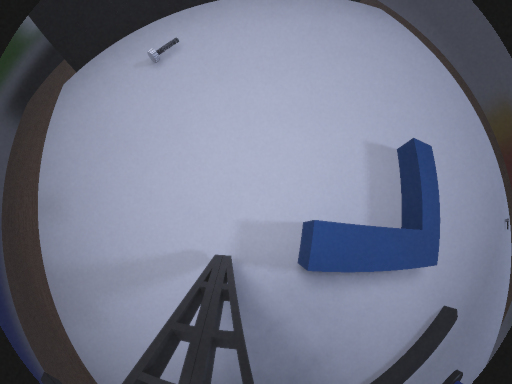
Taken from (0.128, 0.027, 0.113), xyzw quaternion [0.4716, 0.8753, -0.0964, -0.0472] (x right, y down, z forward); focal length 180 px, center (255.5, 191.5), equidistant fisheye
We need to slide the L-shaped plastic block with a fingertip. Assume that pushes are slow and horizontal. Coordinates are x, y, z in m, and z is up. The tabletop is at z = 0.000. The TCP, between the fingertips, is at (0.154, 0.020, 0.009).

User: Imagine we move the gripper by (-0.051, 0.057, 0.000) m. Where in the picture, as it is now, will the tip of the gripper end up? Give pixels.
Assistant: (347, 236)

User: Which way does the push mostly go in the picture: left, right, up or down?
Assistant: right

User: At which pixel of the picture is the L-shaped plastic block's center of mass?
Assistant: (400, 221)

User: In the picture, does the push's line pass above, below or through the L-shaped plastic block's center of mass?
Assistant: Through it

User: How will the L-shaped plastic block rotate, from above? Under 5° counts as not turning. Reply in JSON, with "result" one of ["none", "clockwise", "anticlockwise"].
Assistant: {"result": "none"}

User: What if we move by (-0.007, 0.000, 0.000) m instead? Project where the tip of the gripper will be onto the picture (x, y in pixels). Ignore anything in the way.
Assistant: (230, 250)

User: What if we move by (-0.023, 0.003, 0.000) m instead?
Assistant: (250, 230)

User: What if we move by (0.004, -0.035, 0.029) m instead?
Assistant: (148, 230)

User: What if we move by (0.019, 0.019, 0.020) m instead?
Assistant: (229, 317)
